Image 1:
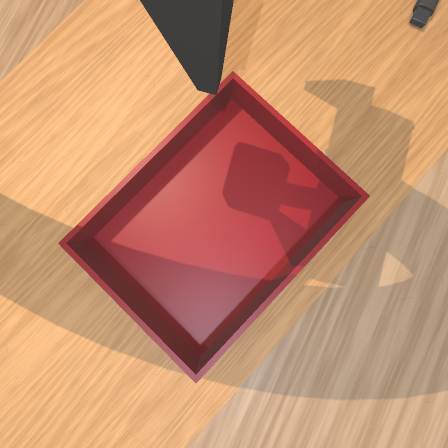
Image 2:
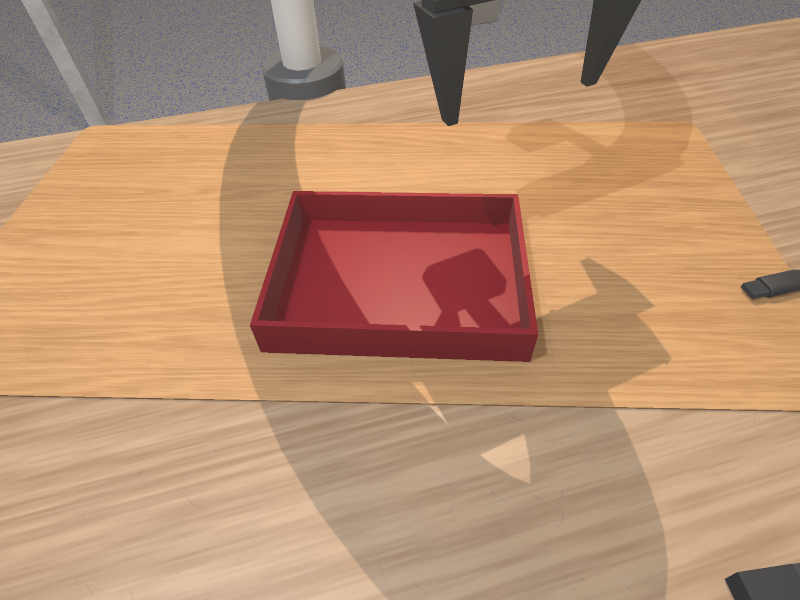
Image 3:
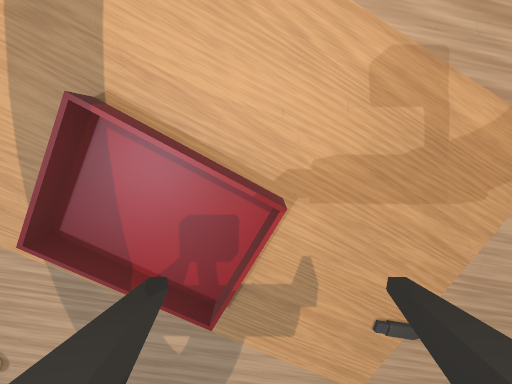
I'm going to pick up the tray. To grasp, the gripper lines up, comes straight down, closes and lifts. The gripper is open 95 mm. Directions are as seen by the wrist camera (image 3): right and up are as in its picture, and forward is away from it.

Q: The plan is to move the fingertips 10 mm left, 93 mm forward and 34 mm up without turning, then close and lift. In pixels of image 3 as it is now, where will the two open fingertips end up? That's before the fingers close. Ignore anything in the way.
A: (198, 197) and (311, 197)

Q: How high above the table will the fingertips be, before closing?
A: 10 mm

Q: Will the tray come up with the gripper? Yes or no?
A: Yes
